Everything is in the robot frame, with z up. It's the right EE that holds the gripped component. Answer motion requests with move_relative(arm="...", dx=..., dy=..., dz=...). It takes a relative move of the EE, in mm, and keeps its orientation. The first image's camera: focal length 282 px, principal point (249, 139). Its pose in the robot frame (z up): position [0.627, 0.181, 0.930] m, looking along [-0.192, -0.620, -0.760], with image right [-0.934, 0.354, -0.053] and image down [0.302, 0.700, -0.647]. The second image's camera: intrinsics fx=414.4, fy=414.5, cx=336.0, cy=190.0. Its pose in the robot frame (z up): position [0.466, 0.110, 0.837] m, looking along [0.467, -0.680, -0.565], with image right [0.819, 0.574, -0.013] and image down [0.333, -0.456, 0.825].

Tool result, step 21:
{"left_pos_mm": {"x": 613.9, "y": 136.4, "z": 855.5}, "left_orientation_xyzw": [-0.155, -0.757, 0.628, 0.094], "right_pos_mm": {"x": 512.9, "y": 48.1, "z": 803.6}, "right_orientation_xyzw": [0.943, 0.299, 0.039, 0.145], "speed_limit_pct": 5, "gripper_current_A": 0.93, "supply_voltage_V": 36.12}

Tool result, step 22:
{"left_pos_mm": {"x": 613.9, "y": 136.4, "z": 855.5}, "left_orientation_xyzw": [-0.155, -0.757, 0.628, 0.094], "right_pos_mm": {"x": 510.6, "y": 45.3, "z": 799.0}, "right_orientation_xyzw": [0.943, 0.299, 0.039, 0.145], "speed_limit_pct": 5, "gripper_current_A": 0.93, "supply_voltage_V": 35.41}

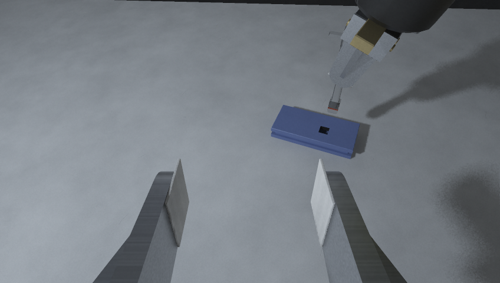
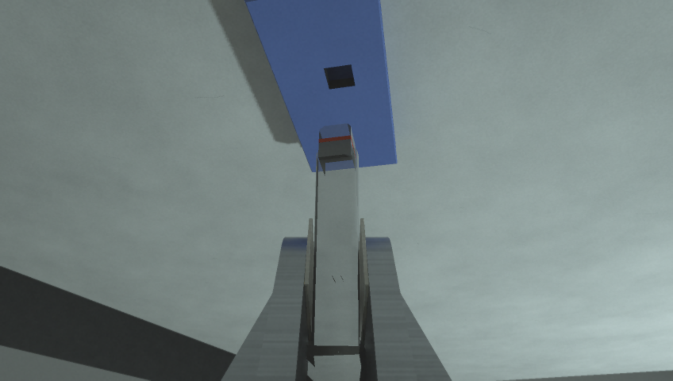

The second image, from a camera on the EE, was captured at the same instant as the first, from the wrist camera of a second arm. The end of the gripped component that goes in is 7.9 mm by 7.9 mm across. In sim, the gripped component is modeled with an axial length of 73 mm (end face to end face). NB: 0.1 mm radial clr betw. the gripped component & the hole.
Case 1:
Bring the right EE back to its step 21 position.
move_relative(arm="right", dx=2.3, dy=2.8, dz=4.6)
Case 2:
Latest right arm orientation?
[0.943, 0.299, 0.039, 0.145]
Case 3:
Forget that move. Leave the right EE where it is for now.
move_relative(arm="right", dx=0.0, dy=0.0, dz=0.0)
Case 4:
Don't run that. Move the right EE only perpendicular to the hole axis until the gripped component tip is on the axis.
move_relative(arm="right", dx=2.3, dy=-2.7, dz=0.0)
